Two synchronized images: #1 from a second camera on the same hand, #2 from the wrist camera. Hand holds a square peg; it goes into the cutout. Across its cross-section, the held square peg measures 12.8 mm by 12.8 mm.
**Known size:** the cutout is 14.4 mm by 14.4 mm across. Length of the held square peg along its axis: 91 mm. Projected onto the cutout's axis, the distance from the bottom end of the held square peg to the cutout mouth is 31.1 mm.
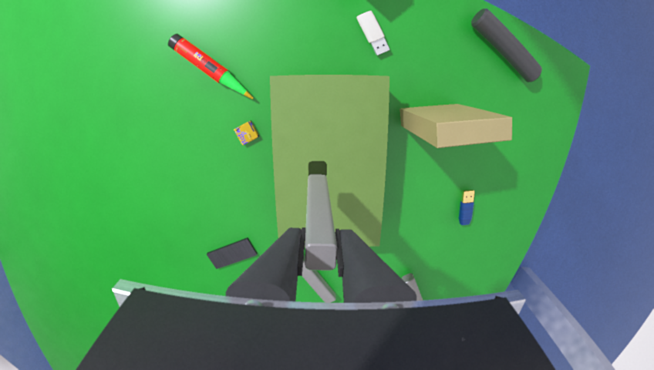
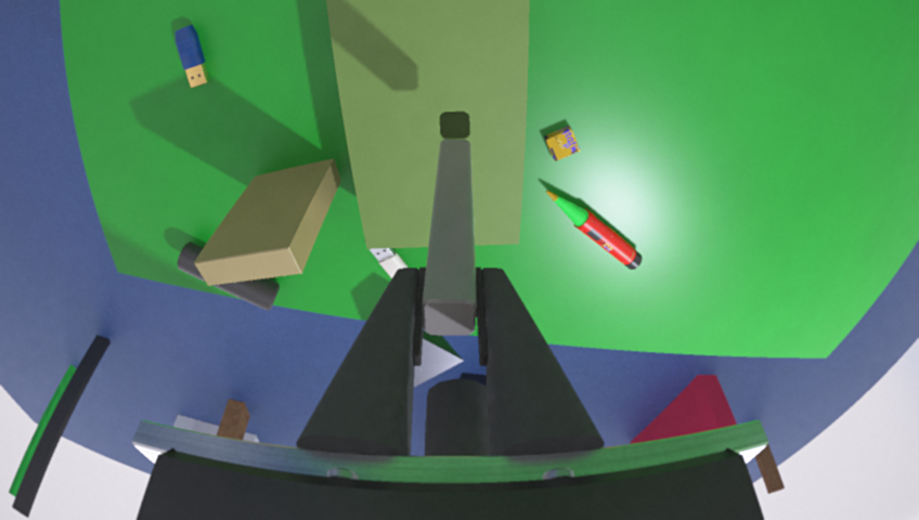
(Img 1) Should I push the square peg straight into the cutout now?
Not yet. Twist the square peg 2° anticlockwise, as seen from its tail end. Then guide it straight in.
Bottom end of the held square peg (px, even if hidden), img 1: [317, 183]
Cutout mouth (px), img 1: [317, 170]
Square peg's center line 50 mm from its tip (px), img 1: [318, 214]
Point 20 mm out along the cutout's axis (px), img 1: [317, 178]
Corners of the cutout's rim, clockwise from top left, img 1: [308, 161], [326, 161], [326, 178], [308, 179]
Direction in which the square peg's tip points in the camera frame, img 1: [-0.03, -0.32, 0.95]
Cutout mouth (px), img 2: [454, 125]
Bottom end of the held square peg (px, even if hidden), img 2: [455, 152]
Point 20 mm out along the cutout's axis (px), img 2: [455, 141]
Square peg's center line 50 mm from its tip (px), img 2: [452, 221]
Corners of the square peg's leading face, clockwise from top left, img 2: [441, 140], [469, 140], [468, 165], [441, 165]
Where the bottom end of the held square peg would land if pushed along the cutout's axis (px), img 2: [454, 126]
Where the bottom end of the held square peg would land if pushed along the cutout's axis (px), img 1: [317, 169]
